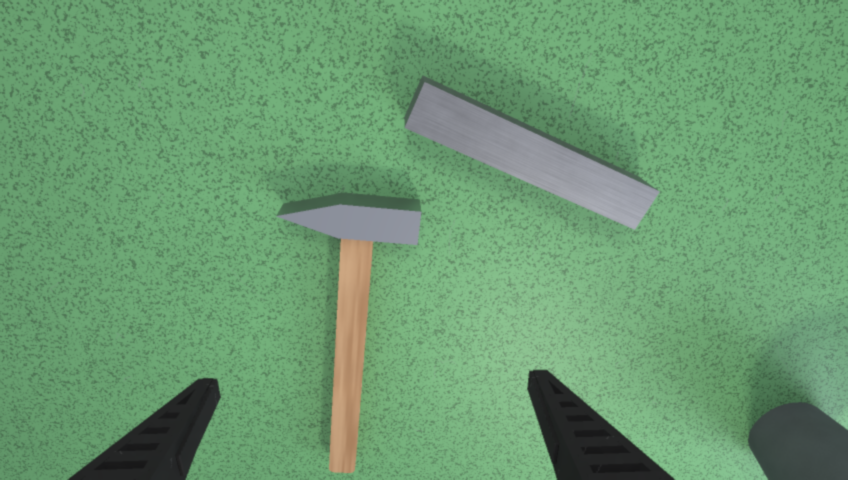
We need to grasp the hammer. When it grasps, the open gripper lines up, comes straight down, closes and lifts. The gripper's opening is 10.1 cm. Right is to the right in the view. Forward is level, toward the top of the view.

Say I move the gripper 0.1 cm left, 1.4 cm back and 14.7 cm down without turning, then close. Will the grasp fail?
No.

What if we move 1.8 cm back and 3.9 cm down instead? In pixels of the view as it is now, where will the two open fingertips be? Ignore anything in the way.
(256, 359) and (503, 353)

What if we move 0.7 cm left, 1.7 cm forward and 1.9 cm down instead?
(206, 311) and (498, 305)
